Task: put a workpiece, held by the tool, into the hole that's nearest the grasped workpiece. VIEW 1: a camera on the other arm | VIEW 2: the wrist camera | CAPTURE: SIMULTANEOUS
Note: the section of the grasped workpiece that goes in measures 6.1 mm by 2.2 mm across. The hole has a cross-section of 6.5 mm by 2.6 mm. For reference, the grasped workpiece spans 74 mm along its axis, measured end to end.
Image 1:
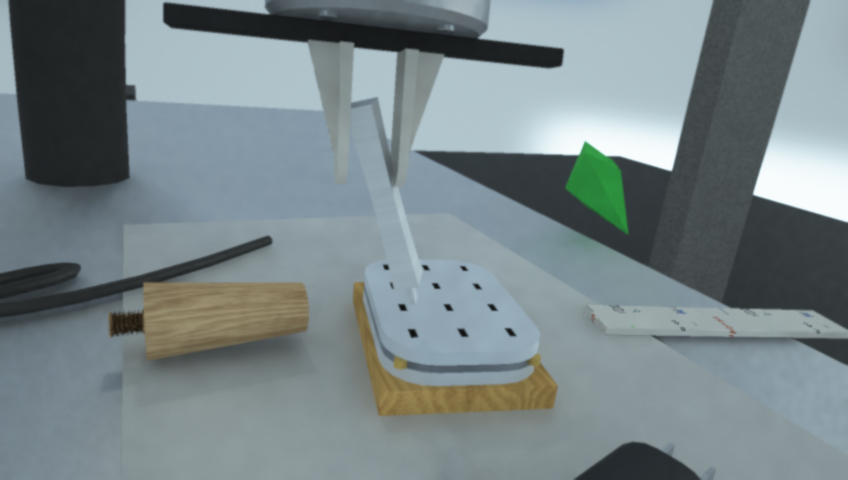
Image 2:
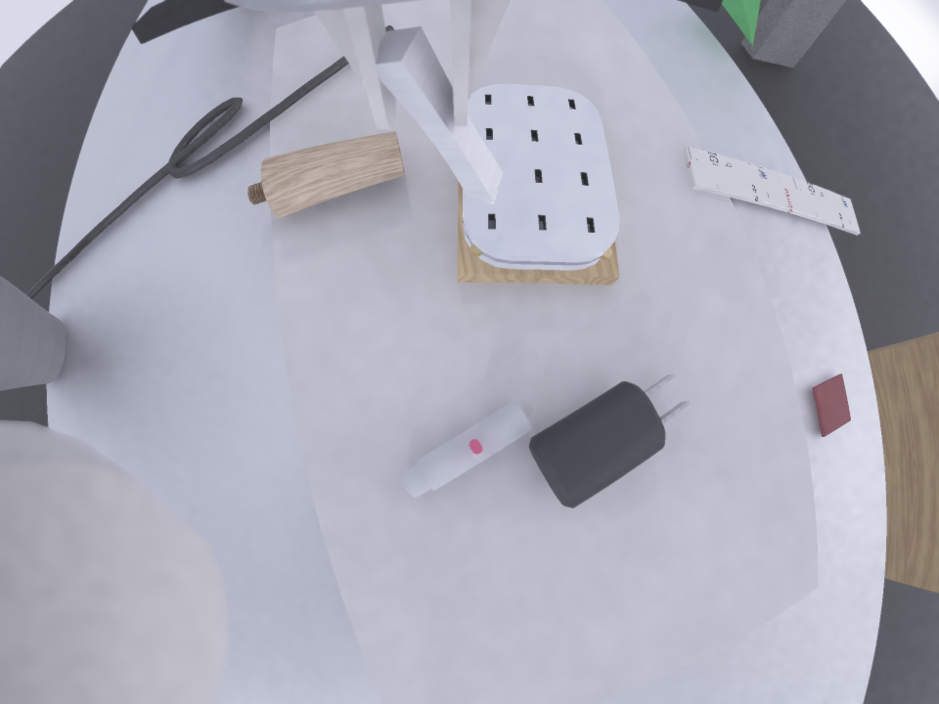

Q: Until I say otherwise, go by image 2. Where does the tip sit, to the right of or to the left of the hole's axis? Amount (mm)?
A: Left, 0.5 mm
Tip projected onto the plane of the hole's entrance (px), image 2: (491, 212)

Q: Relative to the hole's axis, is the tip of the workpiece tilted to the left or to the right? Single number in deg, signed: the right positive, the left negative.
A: 19

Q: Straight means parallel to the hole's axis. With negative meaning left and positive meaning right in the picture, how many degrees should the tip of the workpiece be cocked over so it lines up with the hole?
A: -19°

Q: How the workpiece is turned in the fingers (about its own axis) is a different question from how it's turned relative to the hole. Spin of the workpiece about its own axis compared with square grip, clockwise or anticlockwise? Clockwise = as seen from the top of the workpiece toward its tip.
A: Clockwise
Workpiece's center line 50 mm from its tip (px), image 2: (437, 108)
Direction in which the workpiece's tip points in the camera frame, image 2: [0.33, 0.14, 0.93]

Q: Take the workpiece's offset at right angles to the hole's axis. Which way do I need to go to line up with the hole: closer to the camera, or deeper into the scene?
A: Closer to the camera.
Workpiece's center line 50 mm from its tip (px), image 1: (379, 173)
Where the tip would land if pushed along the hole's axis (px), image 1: (410, 328)

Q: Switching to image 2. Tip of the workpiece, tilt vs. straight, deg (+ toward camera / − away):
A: -3°

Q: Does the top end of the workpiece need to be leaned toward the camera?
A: No
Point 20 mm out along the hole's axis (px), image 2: (494, 193)
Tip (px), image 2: (493, 196)
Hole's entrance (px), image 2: (491, 221)
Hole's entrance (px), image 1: (413, 333)

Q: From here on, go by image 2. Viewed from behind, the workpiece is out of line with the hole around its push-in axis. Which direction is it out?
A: Clockwise
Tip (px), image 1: (413, 300)
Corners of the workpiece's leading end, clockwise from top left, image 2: (492, 189), (498, 190), (493, 204), (487, 203)

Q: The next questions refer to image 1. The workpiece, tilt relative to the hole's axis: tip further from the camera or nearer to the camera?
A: Further

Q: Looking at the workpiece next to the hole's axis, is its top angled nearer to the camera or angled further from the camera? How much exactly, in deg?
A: Nearer, 6°
